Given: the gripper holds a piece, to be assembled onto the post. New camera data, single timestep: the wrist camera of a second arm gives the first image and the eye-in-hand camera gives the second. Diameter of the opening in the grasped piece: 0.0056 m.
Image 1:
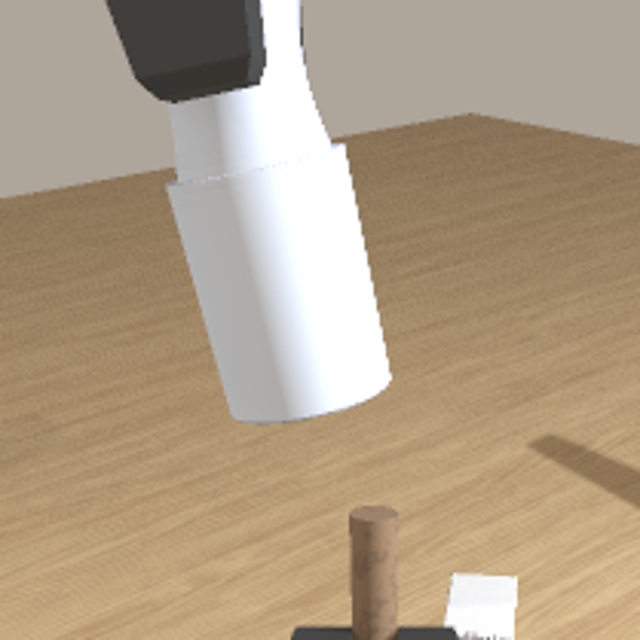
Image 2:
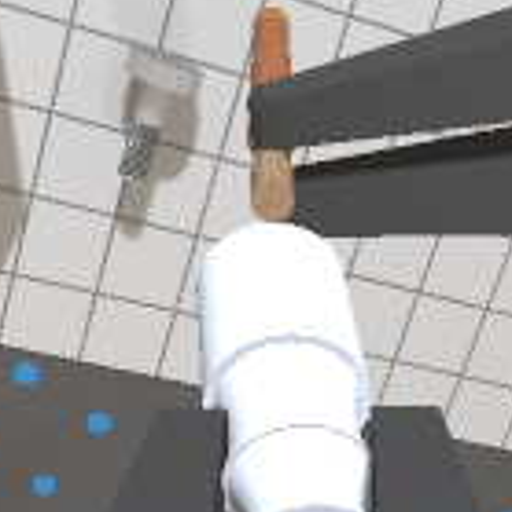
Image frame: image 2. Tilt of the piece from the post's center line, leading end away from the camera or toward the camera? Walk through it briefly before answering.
If it were straight, the piece would be seen about 21° from end-on
It's seen about 32° from end-on
Its rear end leans 32 - 21 = 11° away from the camera, so its leading end points toward the camera
Answer: toward
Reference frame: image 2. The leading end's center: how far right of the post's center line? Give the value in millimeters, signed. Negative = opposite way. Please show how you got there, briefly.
Leading end at [270, 287], post at [272, 201]
Gap along the axis ≈ 12.3 mm
Pushed straight on, it lands at [270, 252]
Its miss has a component of 1.8 px left
Scale that way ≈ 8.31 px/mm
Offset = 1.8 / 8.31 = 0.2 mm
Answer: -0.2
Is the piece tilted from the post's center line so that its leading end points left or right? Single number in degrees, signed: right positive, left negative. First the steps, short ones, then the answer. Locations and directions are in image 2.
Leading end at [270, 287]
30 mm back along its center line: [294, 452]
If it were straight, that would be at [271, 402]
The difference has a component of 24.0 px right
At about 10.63 px/mm, that's 24.0 / 10.63 = 2.3 mm
Its rear end leans asin(2.3 / 30) = 4° that way, so its leading end points left
Answer: -4
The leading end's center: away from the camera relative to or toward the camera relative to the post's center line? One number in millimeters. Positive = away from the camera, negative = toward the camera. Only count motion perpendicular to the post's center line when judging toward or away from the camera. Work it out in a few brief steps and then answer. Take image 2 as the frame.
Image 2: leading end at [270, 287], post at [272, 201]
Image 1: leading end at [311, 396], post at [373, 513]
Let g be the gap along the axis, d the offset away from image 2's camera, and s the offset to the right in image 2
s ≈ -0.2 mm
In image 2 it looks 9.7 mm out along the axis: 0.29 g + 0.96 d = 9.7
In image 1 it looks 12.0 mm out along the axis: 0.95 g + 0.04 d - 0.31 s = 12.0
Solving: g = 12.3 mm, d = 6.4 mm
Answer: 6.4
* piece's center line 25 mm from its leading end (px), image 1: [246, 129]
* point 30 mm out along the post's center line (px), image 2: [272, 291]
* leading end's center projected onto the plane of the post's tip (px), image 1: [315, 510]
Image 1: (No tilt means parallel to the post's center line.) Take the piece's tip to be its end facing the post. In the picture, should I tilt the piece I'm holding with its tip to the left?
Yes
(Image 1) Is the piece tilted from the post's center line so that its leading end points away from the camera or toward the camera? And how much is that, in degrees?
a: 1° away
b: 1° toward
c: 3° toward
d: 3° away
d
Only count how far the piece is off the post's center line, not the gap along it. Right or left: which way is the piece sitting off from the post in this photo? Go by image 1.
left
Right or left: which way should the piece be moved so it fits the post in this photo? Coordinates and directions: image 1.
right
